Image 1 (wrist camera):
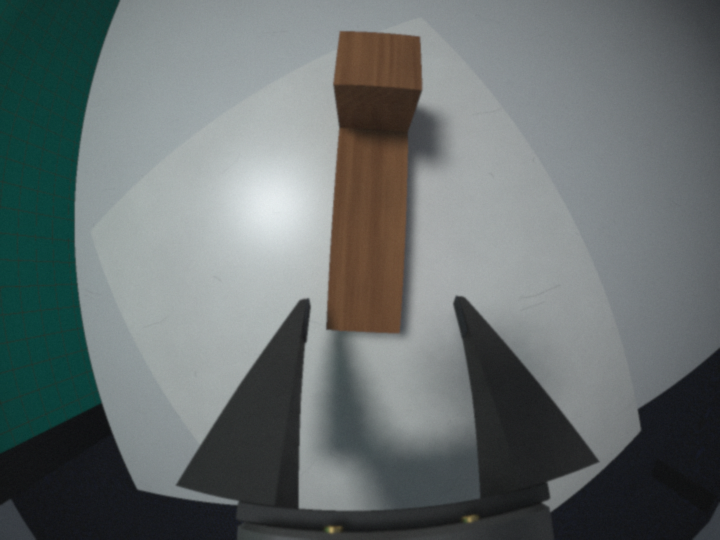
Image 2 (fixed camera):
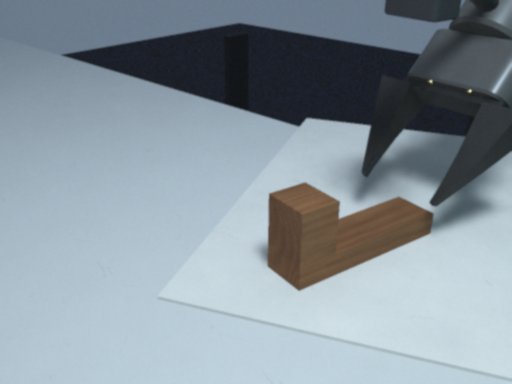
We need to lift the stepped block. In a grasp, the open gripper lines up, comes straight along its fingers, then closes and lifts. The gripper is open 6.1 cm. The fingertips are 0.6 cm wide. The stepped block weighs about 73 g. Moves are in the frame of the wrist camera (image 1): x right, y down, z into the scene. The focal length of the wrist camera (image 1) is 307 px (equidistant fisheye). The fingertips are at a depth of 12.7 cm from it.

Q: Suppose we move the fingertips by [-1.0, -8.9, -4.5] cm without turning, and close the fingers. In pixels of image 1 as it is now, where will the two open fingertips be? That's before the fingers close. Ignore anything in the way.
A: [269, 45] and [450, 43]

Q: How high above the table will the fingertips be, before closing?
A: 7.9 cm

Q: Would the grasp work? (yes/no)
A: no
